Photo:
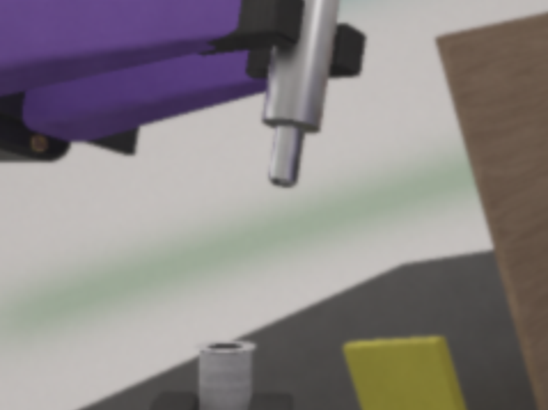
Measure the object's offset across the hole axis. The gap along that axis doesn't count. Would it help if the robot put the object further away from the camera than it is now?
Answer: No

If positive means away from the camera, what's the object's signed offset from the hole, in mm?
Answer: +13.3 mm

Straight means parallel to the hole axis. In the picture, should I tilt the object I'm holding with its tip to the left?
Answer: No

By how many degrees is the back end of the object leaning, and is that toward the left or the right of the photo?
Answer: 9°, toward the right.

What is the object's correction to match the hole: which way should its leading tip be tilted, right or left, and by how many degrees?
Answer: Right, 9 degrees

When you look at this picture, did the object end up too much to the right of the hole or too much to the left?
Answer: right

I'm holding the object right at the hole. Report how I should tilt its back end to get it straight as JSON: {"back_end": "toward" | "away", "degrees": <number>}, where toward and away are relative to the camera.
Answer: {"back_end": "toward", "degrees": 9}

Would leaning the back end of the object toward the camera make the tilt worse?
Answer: No

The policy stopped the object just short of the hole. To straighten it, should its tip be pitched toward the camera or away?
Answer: Its tip should be pitched away from the camera.
